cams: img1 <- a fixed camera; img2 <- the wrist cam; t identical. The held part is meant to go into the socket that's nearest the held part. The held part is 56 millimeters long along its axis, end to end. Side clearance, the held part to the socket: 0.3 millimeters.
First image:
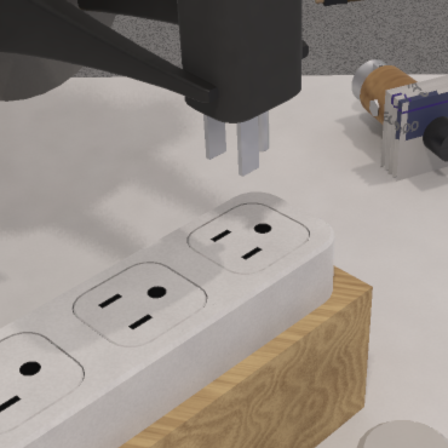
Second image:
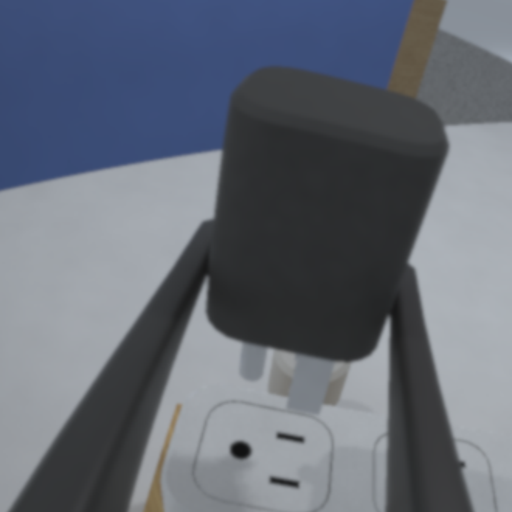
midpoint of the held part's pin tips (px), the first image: [245, 156]
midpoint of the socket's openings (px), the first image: [248, 236]
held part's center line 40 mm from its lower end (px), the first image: [240, 16]
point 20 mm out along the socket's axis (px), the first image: [246, 178]
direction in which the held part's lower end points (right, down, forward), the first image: [0.01, 0.78, 0.63]
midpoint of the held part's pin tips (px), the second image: [280, 379]
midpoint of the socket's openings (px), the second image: [265, 455]
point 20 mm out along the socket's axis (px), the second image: [275, 402]
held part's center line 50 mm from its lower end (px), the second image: [334, 141]
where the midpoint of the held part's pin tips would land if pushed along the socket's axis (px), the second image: [265, 455]
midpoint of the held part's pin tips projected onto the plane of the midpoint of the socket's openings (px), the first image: [248, 236]
